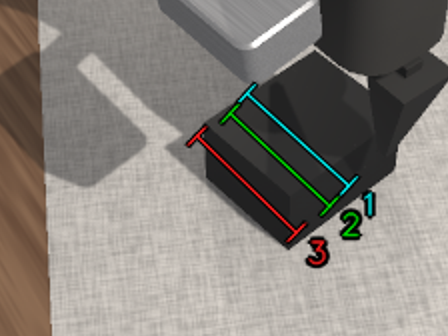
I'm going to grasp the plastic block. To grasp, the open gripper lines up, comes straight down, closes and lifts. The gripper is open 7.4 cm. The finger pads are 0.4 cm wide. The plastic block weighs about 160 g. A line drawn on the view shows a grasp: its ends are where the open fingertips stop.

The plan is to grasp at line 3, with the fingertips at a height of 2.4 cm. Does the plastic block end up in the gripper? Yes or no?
Yes
